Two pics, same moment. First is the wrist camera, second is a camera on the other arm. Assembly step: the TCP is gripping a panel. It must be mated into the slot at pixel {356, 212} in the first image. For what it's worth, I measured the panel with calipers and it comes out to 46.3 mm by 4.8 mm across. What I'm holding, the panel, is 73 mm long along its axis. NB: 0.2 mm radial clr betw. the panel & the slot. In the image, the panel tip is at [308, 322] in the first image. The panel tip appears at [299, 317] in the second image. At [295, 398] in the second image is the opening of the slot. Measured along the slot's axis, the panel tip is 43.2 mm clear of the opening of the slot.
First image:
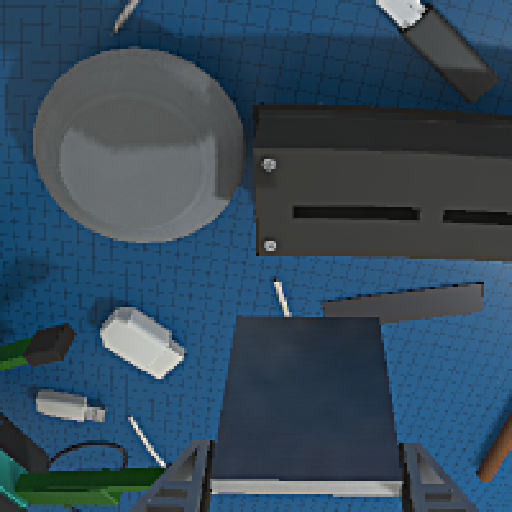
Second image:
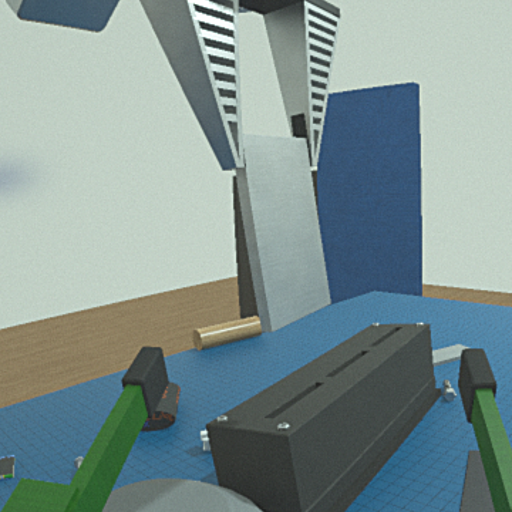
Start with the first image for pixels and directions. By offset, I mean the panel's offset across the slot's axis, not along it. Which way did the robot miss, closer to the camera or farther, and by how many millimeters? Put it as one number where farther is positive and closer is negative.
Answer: +18 mm

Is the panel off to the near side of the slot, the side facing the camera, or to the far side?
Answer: far

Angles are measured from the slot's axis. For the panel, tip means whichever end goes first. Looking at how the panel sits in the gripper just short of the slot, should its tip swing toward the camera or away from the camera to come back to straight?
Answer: Its tip should swing 1.8° toward the camera.

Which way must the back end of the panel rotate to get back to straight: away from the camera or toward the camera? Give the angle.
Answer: Away from the camera, 1.8°

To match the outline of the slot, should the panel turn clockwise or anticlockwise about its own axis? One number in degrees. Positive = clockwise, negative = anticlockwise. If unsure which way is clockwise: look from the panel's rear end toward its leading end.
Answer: 0.0
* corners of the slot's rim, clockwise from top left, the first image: [292, 205], [420, 208], [418, 220], [292, 218]
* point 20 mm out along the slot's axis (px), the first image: [360, 237]
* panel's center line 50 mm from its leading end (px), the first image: [307, 425]
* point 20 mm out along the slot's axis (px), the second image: [289, 358]
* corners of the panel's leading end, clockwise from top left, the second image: [262, 332], [321, 304], [331, 304], [272, 332]
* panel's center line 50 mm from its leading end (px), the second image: [279, 193]
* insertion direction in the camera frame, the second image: [0.11, 0.98, 0.16]
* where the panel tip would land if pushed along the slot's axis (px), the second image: [313, 416]
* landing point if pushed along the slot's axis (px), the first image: [307, 258]

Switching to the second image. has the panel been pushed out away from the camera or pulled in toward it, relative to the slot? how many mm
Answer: pulled in toward the camera, 25 mm
